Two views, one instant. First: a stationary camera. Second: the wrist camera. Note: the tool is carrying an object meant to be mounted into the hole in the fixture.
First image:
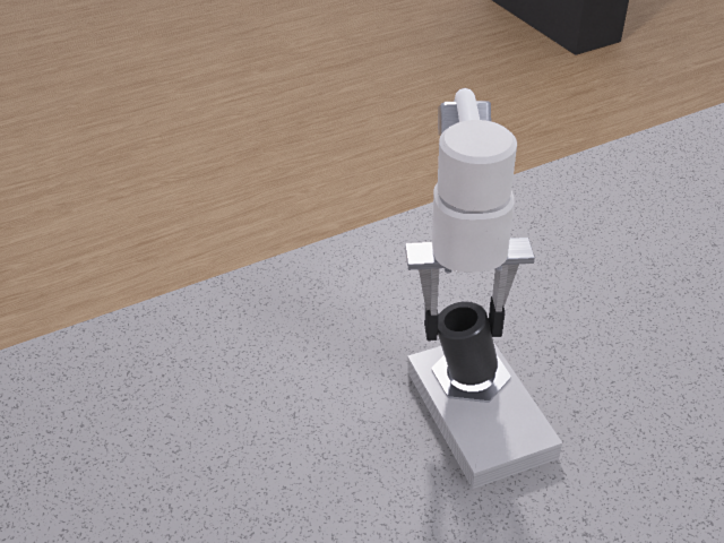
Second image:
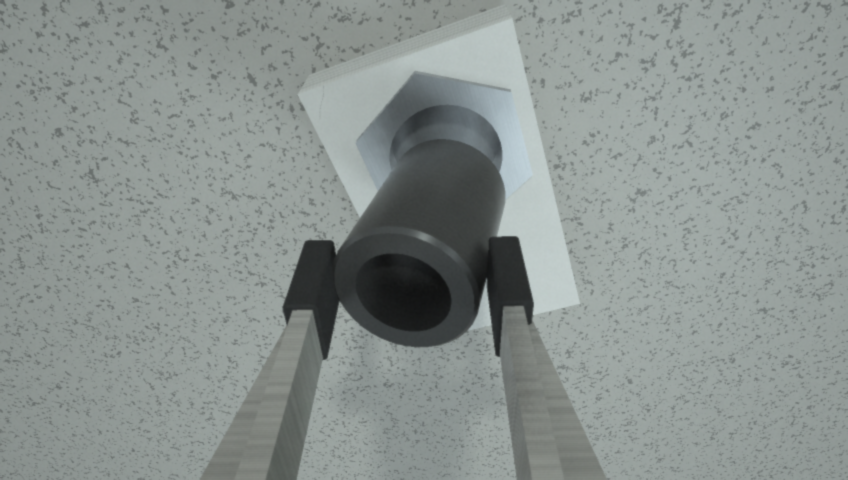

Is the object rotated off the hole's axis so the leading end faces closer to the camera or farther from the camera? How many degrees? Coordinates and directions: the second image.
farther, 2°
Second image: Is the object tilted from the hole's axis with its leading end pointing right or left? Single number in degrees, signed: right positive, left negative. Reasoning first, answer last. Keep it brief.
Leading end at [447, 194]
50 mm back along its center line: [406, 286]
If it were straight, that would be at [451, 293]
The difference has a component of 45.2 px left
At about 3.88 px/mm, that's 45.2 / 3.88 = 11.6 mm
Its back end leans asin(11.6 / 50) = 13° that way, so its leading end points right
=> 13
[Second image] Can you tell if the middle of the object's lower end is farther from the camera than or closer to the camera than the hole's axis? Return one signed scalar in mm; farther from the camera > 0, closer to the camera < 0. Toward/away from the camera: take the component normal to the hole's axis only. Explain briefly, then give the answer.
The second image: leading end at [447, 194], hole at [445, 159]
The first image: leading end at [473, 366], hole at [471, 372]
Let g be the gap along the axis, d the offset away from the second image's camera, and s the offset to the right in the second image
s ≈ -0.1 mm
In the second image it looks 11.4 mm out along the axis: 0.45 g + 0.89 d = 11.4
In the first image it looks 4.6 mm out along the axis: 0.66 g - 0.72 d + 0.19 s = 4.6
Solving: g = 13.5 mm, d = 6.0 mm
=> 6.0
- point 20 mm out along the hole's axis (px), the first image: [472, 354]
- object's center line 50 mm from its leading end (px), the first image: [461, 322]
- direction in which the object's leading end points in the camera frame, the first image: [0.26, 0.73, 0.64]
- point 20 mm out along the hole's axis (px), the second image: [447, 188]
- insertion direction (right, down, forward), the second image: [0.00, -0.59, 0.81]
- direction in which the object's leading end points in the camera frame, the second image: [0.23, -0.56, 0.80]
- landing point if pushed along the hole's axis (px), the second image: [446, 174]
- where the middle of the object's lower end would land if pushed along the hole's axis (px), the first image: [472, 377]
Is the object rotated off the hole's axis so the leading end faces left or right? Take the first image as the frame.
right
